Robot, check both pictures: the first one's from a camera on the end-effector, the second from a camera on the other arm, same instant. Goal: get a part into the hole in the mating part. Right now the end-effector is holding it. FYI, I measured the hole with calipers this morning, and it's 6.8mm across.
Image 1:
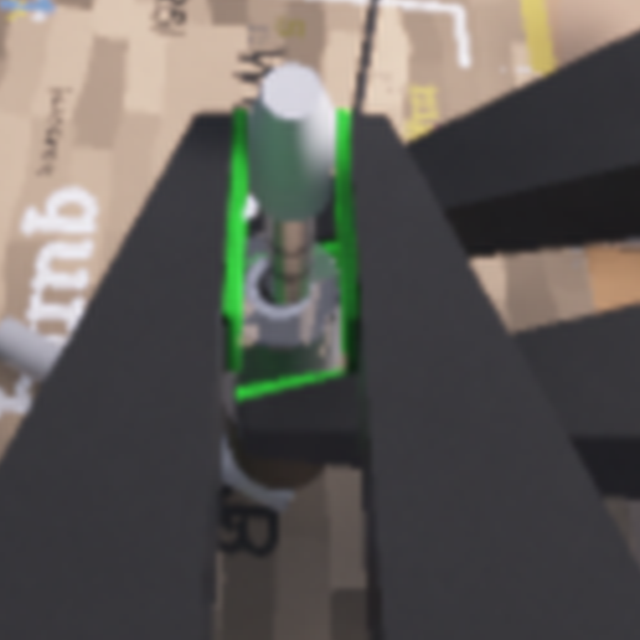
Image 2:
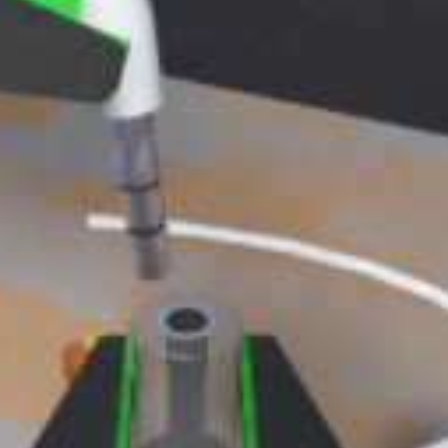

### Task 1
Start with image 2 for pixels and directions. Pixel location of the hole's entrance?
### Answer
(186, 320)

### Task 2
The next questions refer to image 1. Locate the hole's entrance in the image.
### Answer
(279, 285)

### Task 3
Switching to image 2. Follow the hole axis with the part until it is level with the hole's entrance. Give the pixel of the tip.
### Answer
(153, 321)

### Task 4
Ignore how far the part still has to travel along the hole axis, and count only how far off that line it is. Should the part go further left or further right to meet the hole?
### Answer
right

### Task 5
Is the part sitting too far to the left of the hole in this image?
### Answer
Yes

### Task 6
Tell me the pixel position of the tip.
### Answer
(153, 273)

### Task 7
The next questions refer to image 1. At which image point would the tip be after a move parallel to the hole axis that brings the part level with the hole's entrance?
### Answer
(289, 320)

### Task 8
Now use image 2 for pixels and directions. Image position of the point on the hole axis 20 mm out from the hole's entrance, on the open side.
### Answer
(186, 215)

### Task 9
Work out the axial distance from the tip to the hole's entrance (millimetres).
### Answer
9 mm

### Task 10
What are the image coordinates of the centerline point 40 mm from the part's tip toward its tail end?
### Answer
(119, 39)

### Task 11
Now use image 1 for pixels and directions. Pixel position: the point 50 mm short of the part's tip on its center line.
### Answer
(292, 97)

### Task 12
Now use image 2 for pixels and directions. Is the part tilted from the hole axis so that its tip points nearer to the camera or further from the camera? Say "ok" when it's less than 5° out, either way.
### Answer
ok

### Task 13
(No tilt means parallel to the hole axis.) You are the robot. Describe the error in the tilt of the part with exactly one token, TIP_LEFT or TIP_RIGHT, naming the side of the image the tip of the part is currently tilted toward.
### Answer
TIP_RIGHT

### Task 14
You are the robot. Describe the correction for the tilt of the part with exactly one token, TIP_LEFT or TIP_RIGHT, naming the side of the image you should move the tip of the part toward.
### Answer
TIP_LEFT

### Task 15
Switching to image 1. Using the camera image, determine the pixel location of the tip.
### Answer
(289, 285)

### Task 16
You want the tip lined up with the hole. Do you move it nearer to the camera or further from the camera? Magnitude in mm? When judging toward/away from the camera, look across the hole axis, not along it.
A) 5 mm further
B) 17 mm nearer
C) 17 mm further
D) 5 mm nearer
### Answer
A
